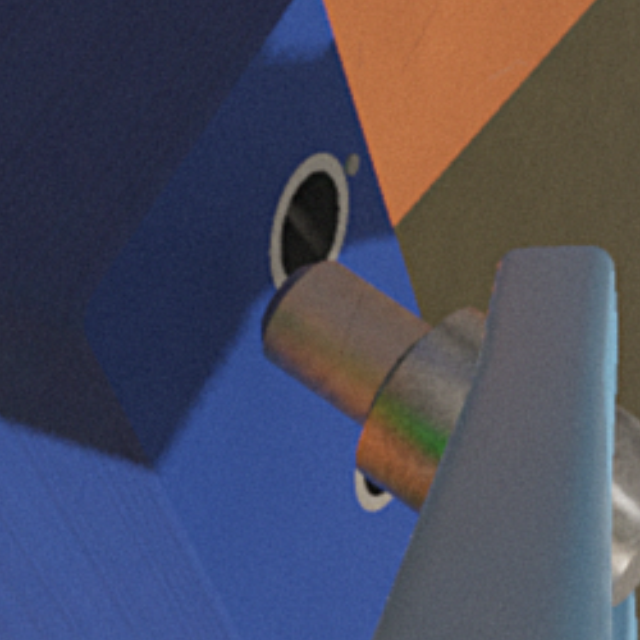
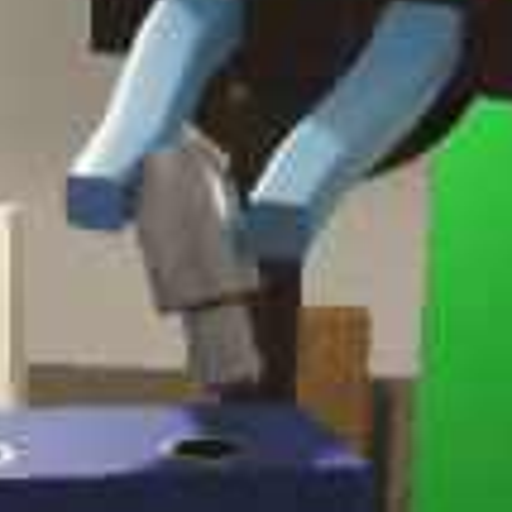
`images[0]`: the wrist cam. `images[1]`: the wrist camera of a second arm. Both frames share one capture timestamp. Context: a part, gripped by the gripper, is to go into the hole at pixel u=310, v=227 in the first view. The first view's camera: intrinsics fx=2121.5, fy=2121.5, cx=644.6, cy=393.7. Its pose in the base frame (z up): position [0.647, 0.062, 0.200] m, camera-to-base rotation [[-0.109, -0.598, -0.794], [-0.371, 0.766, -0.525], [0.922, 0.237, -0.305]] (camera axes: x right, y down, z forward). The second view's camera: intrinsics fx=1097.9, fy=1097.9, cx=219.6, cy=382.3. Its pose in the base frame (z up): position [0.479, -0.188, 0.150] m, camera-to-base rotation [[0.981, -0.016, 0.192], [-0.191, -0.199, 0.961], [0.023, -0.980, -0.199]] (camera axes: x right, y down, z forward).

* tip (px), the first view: (288, 301)
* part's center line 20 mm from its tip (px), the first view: (477, 431)
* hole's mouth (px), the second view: (208, 448)
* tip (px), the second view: (234, 389)
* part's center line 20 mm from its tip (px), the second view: (199, 263)
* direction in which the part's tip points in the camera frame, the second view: [0.26, 0.96, 0.01]
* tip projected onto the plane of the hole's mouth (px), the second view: (233, 427)
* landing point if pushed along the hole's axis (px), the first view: (227, 285)
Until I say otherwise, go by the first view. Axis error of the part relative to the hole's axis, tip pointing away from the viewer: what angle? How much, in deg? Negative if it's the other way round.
-4
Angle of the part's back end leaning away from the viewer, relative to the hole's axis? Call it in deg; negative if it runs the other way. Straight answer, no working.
4
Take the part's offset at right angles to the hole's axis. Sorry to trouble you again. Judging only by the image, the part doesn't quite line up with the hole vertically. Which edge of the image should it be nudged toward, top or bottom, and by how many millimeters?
Top, 6.7 mm
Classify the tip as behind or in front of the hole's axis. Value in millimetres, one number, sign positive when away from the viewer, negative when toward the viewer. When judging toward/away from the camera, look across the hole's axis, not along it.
-12.1
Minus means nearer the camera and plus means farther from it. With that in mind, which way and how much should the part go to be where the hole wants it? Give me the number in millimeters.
+12.1 mm
